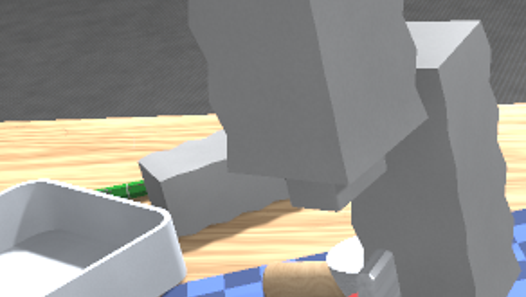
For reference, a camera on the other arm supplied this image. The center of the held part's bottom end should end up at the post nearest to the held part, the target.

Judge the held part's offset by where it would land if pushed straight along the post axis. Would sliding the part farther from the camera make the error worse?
Yes
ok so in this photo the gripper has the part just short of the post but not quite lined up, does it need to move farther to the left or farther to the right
farther to the right
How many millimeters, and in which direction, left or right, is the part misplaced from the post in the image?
3.6 mm, left
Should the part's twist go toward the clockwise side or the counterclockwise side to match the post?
counterclockwise
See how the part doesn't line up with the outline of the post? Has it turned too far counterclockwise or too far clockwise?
clockwise
